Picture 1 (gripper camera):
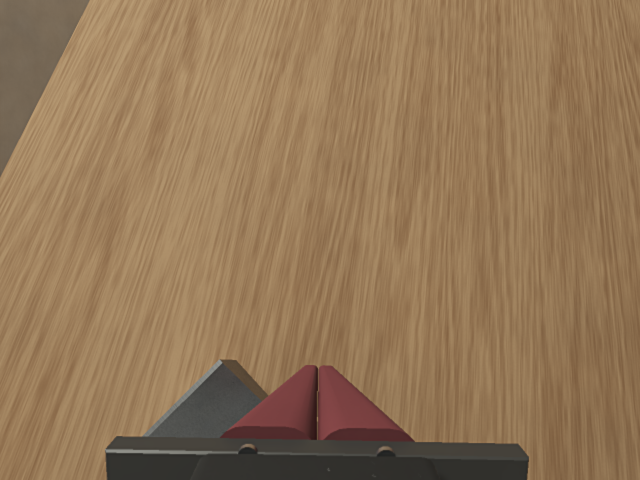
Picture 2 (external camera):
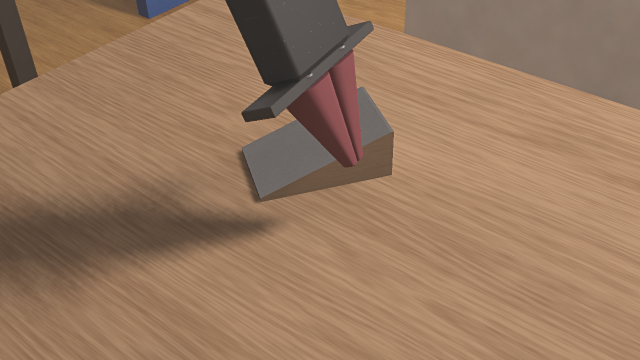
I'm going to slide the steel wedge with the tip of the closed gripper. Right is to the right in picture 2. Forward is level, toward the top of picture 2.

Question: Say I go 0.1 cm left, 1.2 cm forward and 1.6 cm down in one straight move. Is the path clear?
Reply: Yes.
